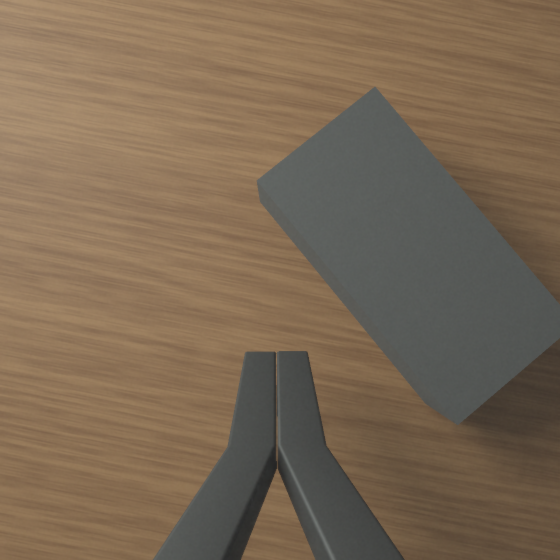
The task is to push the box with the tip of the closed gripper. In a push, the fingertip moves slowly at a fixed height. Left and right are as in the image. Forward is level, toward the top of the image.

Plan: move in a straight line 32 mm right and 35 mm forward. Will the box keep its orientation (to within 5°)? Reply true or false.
false

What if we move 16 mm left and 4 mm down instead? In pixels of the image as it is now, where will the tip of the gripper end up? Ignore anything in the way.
(221, 362)
